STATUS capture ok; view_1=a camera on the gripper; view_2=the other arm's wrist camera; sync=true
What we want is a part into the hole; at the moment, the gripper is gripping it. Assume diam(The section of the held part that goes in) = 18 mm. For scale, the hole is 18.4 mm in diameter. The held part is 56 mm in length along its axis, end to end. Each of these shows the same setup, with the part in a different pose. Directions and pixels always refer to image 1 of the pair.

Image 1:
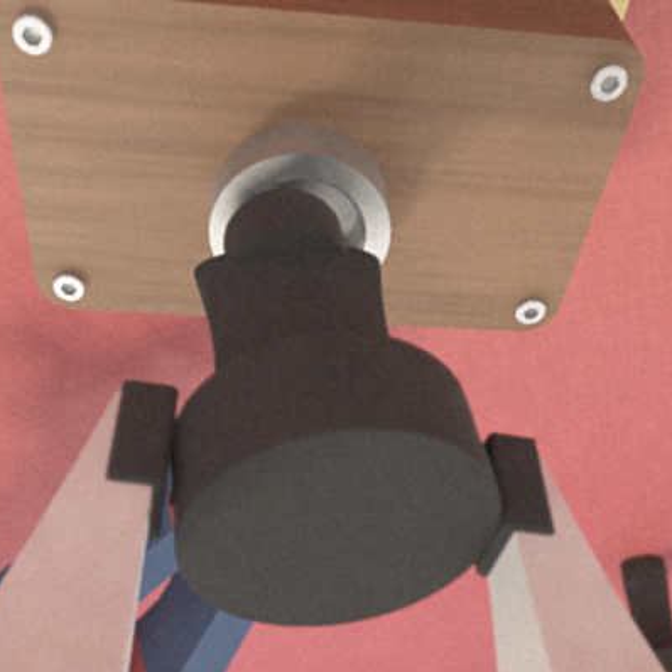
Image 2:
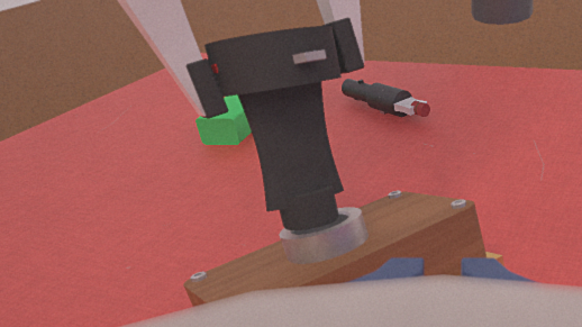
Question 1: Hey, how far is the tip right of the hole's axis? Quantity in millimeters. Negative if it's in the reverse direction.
-2.7
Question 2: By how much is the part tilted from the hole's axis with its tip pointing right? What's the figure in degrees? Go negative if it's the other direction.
-6
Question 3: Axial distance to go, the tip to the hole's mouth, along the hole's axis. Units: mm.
1.0 mm

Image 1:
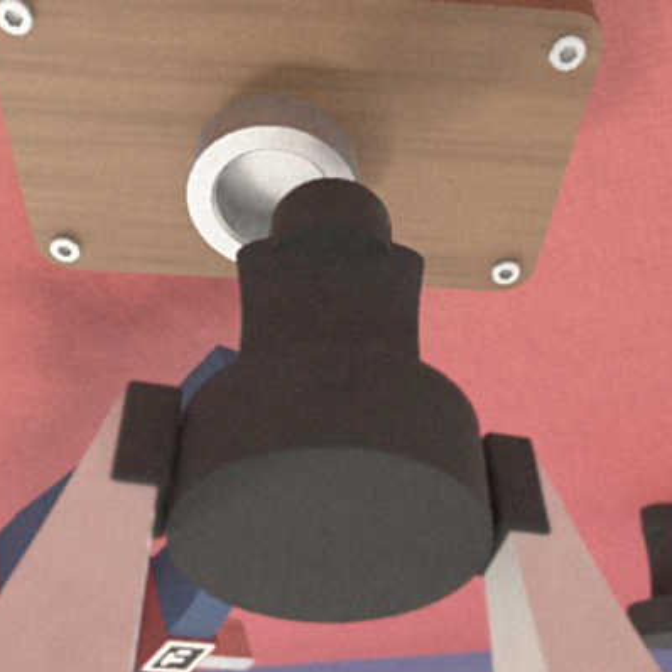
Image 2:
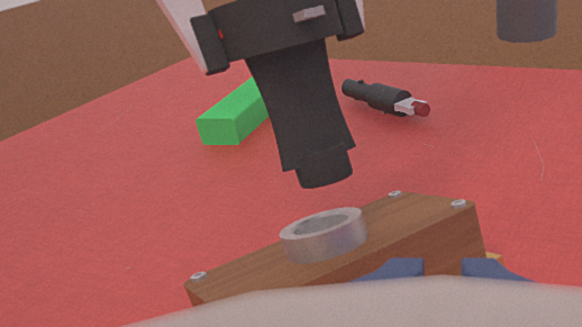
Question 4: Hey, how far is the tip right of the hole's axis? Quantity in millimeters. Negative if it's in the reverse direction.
8.9
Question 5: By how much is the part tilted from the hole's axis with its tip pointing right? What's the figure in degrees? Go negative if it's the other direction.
0
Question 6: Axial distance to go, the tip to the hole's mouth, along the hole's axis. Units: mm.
11.0 mm

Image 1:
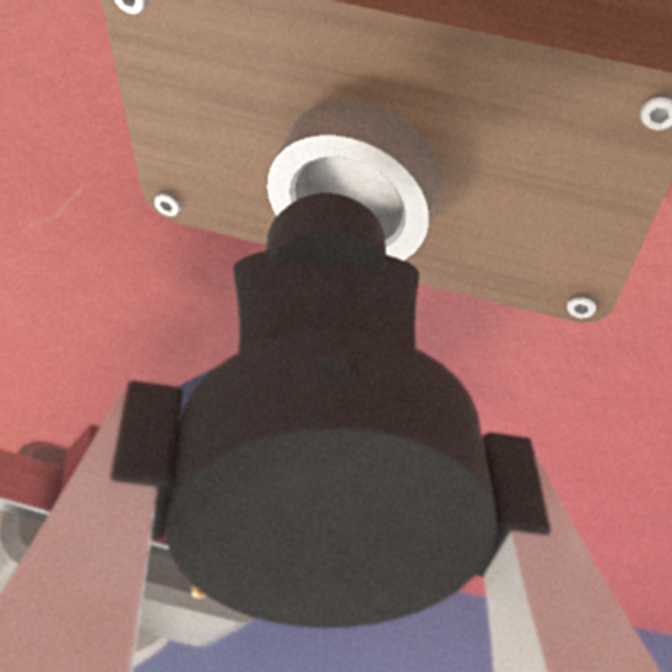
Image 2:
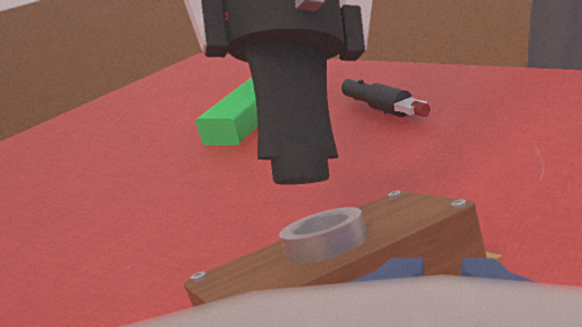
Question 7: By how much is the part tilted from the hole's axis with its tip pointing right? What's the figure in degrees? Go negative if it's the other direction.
-14
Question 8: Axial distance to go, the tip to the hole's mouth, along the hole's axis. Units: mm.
13.5 mm

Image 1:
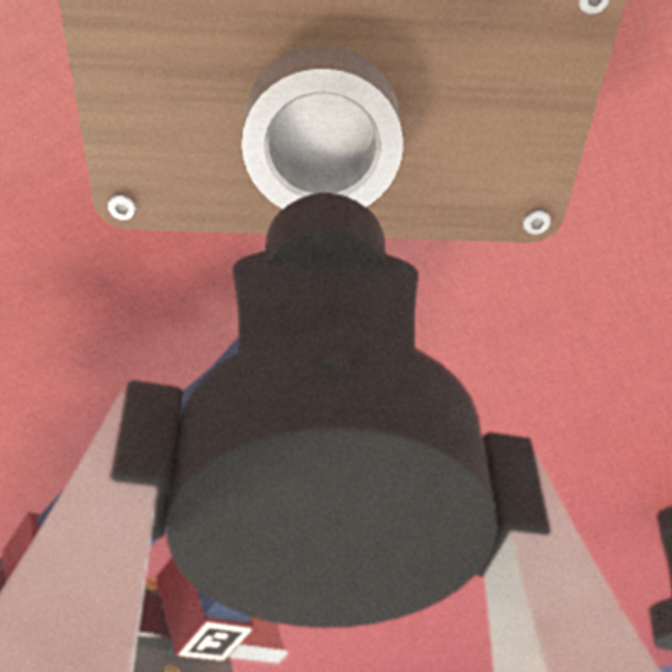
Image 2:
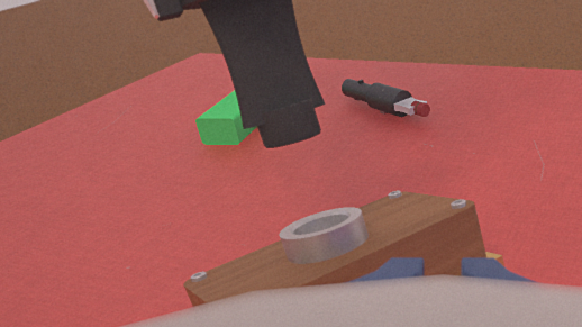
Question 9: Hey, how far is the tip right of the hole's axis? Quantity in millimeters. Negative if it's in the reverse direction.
0.1
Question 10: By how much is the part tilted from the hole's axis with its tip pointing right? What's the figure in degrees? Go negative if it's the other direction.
0
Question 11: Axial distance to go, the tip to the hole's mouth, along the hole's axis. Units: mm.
27.2 mm
